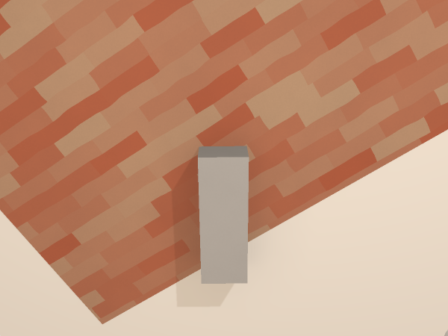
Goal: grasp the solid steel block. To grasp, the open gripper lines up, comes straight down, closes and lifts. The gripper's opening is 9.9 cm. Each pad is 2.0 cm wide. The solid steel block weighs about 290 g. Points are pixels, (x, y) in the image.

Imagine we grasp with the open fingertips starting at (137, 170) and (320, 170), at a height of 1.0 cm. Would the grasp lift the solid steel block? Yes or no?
Yes
